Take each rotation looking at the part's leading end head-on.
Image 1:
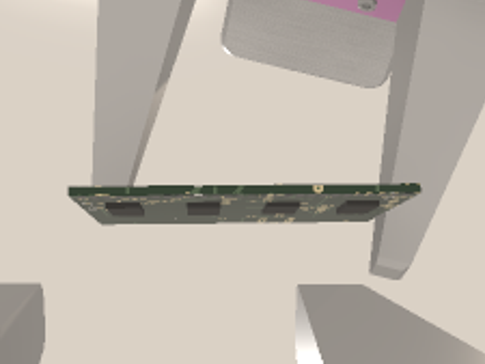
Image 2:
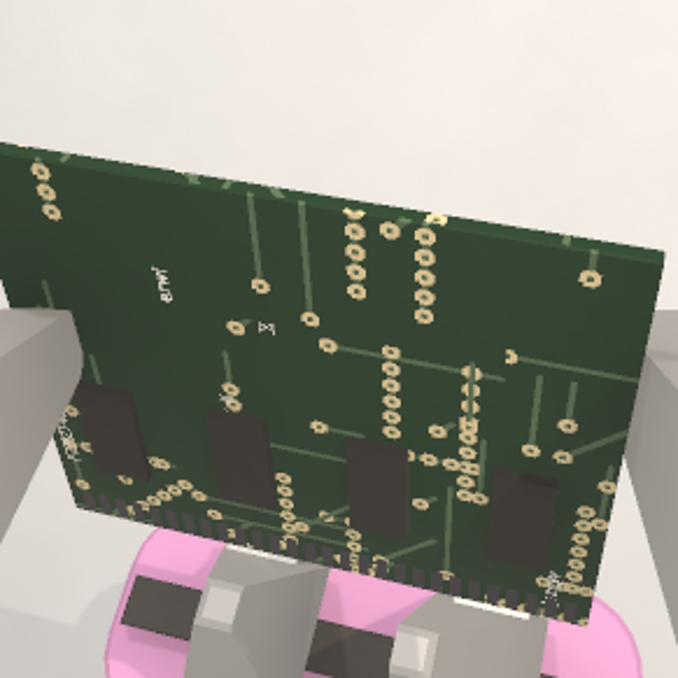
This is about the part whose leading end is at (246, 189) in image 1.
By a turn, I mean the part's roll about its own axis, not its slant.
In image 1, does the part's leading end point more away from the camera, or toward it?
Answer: toward

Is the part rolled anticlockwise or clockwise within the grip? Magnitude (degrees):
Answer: anticlockwise, 14°
